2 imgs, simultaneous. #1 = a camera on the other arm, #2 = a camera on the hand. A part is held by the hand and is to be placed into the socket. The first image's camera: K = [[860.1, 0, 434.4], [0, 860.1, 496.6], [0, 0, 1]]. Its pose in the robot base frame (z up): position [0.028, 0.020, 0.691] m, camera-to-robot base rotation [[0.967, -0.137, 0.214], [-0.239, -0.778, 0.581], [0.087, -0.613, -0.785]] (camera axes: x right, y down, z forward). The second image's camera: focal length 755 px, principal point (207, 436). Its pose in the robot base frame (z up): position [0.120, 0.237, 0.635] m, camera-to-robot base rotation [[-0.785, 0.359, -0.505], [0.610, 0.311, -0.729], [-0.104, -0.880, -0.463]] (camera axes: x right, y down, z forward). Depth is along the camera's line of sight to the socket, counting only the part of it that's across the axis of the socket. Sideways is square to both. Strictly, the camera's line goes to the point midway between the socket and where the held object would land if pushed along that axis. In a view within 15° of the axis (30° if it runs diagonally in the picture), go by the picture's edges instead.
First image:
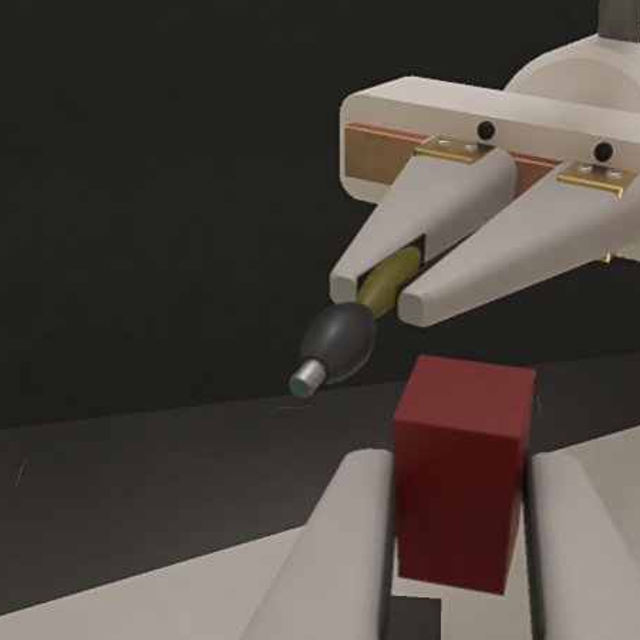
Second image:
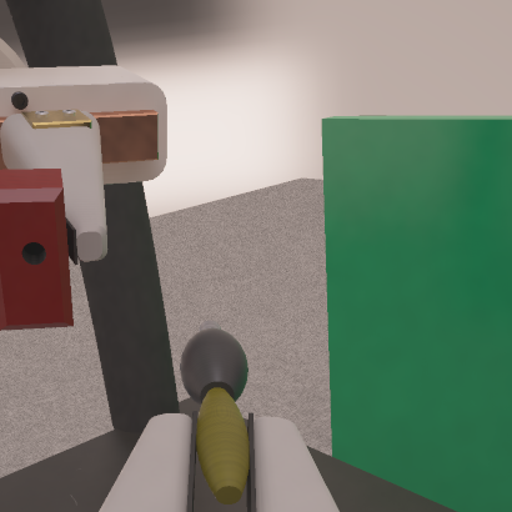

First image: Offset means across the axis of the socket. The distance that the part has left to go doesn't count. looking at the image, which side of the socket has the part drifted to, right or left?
left
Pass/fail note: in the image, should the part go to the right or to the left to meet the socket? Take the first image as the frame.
To the right
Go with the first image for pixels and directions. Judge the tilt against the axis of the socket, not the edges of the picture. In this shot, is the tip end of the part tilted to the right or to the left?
It's tilted to the left.
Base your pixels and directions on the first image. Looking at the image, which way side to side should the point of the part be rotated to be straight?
Right
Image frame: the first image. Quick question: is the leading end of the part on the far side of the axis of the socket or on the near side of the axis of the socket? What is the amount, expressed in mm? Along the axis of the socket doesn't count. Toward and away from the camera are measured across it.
22 mm to the far side
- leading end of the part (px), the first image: (299, 387)
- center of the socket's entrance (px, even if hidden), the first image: (468, 423)
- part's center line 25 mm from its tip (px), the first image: (361, 315)
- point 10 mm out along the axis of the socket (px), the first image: (481, 383)
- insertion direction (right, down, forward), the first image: [-0.22, 0.67, -0.71]
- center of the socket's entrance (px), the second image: (34, 253)
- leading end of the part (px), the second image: (209, 329)
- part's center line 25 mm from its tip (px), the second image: (217, 396)
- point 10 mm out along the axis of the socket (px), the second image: (34, 272)
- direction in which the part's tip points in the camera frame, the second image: [-0.05, -0.56, 0.83]
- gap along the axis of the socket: 16 mm
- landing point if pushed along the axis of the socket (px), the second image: (194, 296)
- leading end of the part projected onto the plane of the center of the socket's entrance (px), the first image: (265, 447)
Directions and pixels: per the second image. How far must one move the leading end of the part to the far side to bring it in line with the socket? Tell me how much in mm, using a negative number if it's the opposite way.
-17
